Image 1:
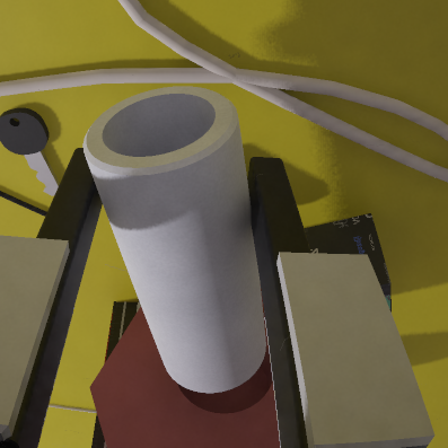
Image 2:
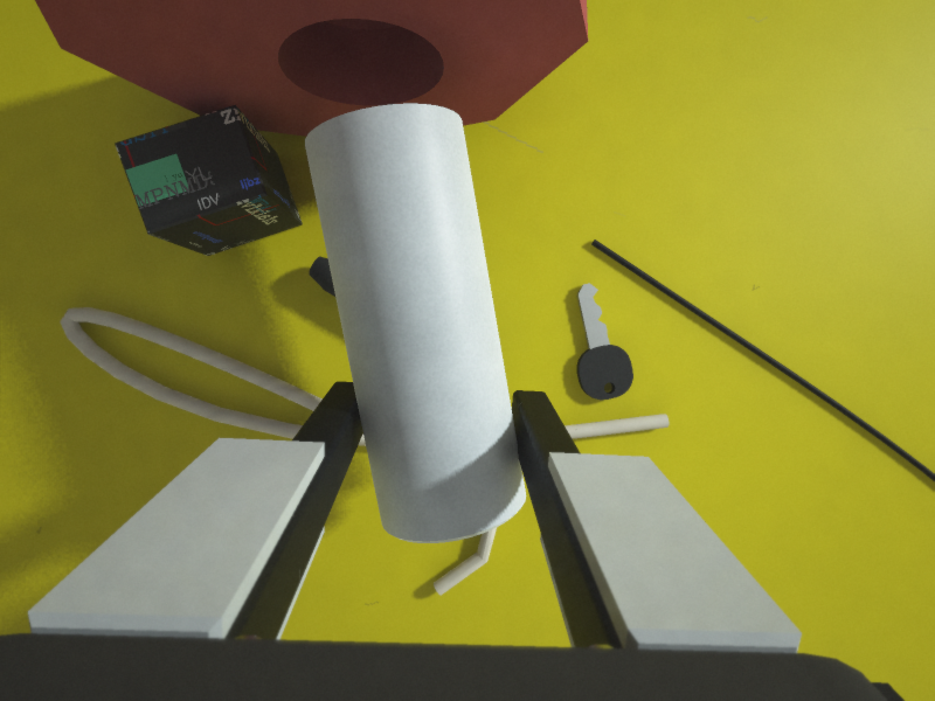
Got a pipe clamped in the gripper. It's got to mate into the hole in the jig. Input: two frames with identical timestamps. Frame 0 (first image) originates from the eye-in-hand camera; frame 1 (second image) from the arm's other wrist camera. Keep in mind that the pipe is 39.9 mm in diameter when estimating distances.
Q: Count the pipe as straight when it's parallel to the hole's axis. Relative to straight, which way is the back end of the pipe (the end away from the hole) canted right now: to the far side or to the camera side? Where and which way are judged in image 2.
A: Far side
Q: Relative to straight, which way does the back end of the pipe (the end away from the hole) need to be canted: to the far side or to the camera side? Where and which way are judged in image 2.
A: Camera side
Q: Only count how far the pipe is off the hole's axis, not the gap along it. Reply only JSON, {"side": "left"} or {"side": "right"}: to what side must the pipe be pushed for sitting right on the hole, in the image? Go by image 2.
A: {"side": "left"}
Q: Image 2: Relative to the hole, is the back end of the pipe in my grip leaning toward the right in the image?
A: Yes
